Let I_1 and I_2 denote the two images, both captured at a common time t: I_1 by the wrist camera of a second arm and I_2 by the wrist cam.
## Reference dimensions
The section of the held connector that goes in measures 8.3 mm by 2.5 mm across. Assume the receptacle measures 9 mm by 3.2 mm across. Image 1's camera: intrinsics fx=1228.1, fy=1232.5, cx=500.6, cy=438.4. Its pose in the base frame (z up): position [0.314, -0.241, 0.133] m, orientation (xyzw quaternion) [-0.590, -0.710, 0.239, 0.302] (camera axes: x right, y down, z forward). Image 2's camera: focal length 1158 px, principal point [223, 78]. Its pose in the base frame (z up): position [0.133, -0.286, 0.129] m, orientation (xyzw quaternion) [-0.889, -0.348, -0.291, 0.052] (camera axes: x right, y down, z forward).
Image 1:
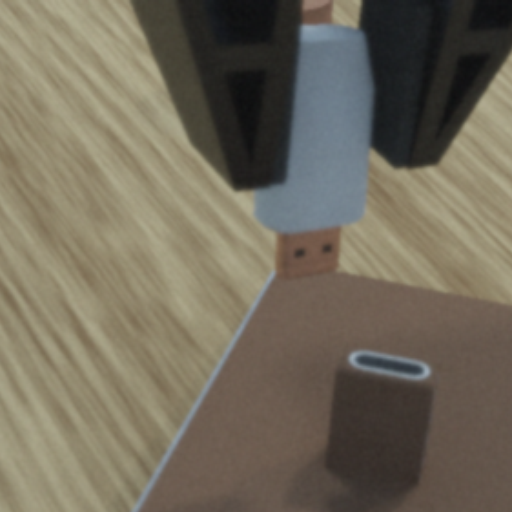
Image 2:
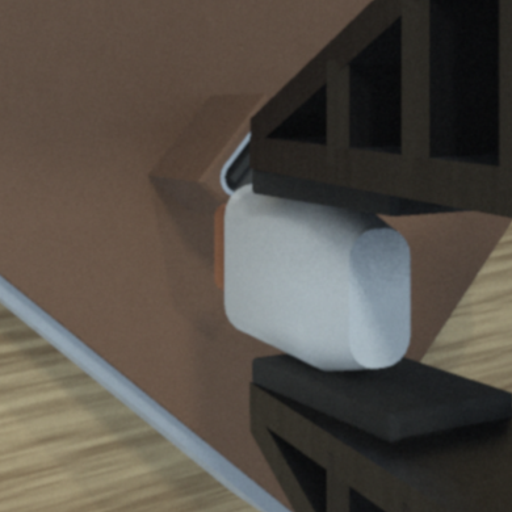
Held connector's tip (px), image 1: [307, 271]
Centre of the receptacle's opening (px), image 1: [389, 365]
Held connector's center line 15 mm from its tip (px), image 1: [313, 152]
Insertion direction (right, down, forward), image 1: [-0.17, 0.82, 0.54]
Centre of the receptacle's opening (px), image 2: [254, 156]
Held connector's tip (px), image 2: [225, 246]
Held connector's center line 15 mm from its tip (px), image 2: [296, 270]
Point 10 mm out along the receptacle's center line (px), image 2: [299, 159]
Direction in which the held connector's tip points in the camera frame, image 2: [-0.40, 0.00, 0.92]
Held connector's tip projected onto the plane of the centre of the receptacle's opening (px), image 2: [184, 236]
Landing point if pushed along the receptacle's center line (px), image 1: [300, 344]
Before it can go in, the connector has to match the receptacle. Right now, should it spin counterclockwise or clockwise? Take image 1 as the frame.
clockwise
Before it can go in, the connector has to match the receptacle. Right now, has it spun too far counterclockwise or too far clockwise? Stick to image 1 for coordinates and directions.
counterclockwise
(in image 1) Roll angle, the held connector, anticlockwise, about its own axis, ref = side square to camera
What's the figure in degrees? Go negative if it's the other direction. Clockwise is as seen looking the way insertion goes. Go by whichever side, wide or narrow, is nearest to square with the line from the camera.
+30
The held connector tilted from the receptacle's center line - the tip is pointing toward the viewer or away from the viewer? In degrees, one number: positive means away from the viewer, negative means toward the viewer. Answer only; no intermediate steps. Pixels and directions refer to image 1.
0
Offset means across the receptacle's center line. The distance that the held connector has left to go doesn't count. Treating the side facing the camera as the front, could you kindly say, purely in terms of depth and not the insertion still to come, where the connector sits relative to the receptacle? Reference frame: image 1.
Behind it
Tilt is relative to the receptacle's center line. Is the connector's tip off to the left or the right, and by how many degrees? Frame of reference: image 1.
The right, 2°
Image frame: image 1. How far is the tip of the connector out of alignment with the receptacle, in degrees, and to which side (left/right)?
2 degrees, right
